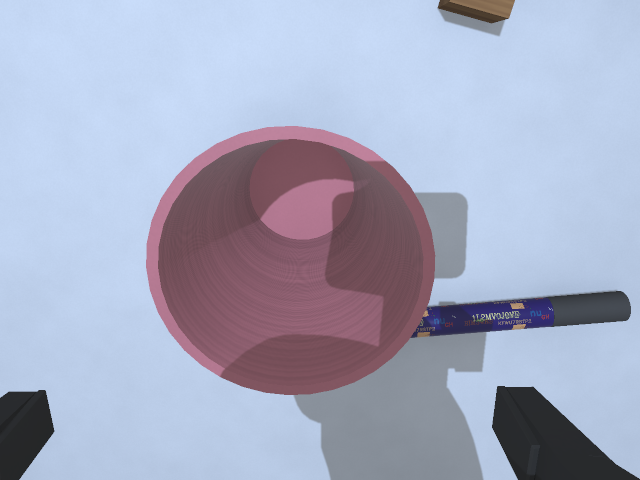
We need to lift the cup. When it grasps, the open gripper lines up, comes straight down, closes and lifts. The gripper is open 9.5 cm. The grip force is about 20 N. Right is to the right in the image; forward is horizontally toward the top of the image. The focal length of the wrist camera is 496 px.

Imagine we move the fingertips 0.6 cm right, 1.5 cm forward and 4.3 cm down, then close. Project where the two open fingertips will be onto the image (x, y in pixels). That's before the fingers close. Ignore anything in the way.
(139, 269) and (470, 267)

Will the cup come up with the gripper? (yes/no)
no

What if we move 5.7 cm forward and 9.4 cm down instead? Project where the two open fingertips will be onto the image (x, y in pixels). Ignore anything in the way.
(157, 108) and (422, 106)

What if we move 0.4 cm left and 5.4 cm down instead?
(124, 300) and (423, 298)
